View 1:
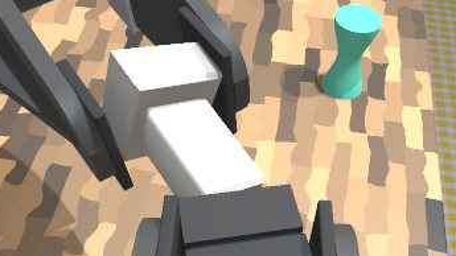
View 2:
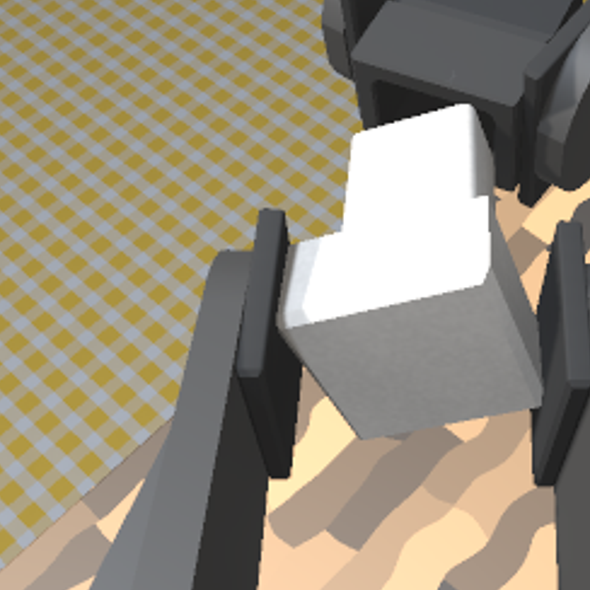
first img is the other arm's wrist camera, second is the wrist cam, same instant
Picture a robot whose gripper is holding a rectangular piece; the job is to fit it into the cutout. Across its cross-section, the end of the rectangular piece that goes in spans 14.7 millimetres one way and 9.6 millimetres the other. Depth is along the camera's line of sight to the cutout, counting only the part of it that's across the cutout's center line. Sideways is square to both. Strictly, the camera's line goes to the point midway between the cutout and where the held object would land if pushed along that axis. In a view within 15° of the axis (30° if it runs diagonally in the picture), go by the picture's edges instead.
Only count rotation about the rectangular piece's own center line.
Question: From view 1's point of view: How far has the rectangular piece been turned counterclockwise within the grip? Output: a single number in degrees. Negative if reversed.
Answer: -21.4

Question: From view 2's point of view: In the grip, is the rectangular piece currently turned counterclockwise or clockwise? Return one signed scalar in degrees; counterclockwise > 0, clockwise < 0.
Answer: 21.4

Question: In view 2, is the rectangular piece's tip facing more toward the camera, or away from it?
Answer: away

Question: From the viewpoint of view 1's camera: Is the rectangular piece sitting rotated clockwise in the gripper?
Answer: yes

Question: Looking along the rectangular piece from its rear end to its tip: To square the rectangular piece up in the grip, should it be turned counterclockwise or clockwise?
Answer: clockwise
